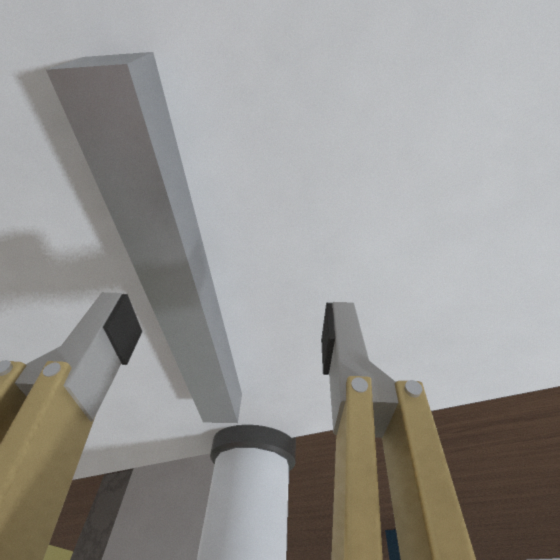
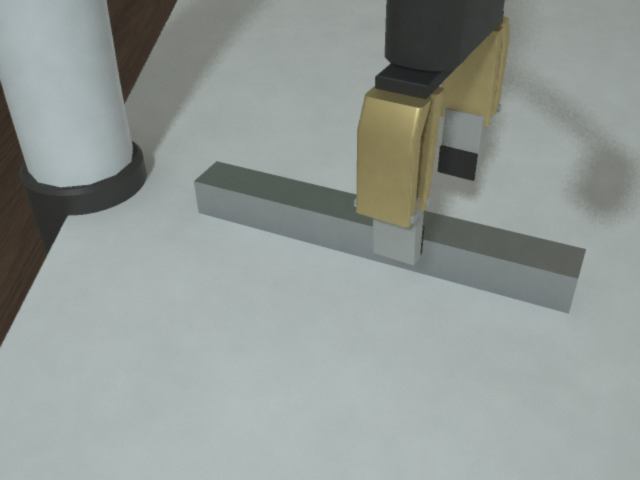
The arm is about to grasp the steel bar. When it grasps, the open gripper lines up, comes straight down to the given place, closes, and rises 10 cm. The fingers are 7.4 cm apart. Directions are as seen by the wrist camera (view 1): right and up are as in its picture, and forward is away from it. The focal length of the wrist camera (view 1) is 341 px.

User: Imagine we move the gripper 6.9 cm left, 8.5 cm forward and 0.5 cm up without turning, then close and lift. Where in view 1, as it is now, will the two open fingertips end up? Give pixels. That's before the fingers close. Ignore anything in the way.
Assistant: [85, 292] and [198, 296]

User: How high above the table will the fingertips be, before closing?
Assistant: 0.6 cm

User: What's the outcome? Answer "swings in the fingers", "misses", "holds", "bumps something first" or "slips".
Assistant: bumps something first
